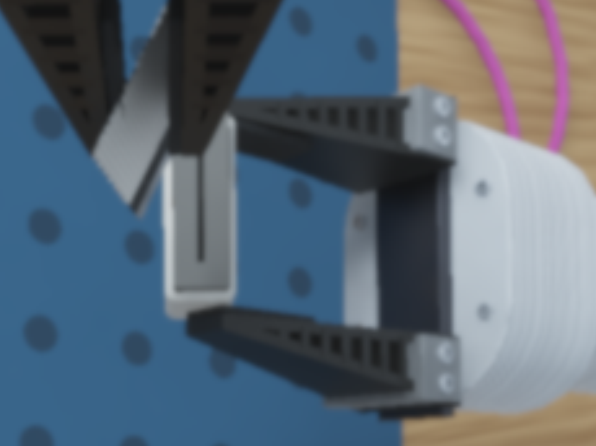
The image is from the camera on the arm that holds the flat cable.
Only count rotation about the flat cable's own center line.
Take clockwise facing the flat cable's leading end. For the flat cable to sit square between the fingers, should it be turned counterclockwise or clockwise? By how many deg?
27° clockwise
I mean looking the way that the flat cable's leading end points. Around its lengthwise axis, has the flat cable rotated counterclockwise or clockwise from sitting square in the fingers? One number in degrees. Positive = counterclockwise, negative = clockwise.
-27
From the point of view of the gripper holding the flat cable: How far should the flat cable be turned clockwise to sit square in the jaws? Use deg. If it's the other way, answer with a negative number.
-27
